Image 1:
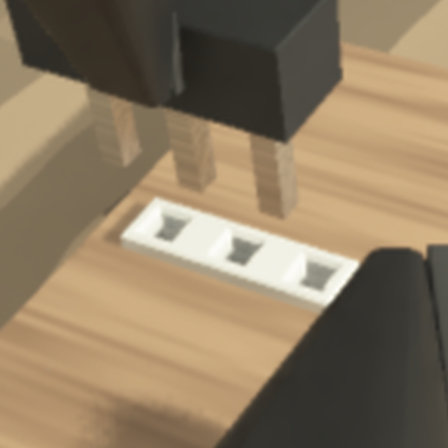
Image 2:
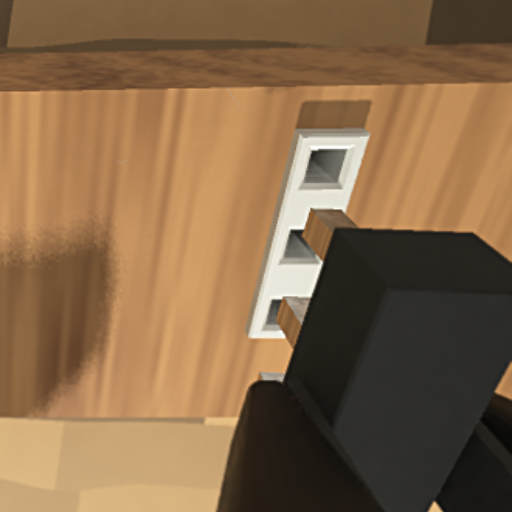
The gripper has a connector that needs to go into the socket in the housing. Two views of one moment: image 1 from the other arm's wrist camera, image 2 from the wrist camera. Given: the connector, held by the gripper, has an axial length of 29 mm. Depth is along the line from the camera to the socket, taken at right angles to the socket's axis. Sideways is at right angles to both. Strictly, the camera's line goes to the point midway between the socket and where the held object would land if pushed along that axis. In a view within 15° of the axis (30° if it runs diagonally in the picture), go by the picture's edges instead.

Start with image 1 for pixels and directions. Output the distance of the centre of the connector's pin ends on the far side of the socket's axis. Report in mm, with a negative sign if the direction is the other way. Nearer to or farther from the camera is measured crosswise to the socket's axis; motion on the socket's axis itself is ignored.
-6.6
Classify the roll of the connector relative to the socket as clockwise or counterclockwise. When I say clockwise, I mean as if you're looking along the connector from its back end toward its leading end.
Clockwise
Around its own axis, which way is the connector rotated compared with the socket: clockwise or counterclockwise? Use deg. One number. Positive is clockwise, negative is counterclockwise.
2
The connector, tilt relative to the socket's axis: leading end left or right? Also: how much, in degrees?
Right, 2°
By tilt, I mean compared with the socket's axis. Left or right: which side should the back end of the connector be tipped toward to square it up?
Right
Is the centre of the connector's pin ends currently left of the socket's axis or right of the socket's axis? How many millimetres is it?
Left, 4.2 mm
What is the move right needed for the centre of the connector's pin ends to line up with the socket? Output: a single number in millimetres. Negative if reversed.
4.2
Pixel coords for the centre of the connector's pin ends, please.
(197, 181)
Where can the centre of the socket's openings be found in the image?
(237, 247)
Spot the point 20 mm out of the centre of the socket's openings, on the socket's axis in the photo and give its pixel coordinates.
(224, 134)
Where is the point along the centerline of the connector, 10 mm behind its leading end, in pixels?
(187, 119)
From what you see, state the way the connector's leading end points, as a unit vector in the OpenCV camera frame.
[0.08, 0.72, 0.69]
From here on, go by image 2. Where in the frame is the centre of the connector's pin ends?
(293, 308)
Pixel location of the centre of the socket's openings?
(304, 245)
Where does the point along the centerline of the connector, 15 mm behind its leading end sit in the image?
(335, 374)
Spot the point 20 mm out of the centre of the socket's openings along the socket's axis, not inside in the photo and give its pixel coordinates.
(361, 314)
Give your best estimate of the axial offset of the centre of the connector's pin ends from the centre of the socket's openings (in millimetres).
18.0 mm
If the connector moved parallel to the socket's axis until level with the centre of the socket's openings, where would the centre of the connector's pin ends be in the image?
(251, 248)
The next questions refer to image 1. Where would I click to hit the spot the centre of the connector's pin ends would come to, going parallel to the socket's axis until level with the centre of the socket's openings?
(211, 282)
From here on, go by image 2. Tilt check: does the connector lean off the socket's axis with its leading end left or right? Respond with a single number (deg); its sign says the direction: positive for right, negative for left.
1
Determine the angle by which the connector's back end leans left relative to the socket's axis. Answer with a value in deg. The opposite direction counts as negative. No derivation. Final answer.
1
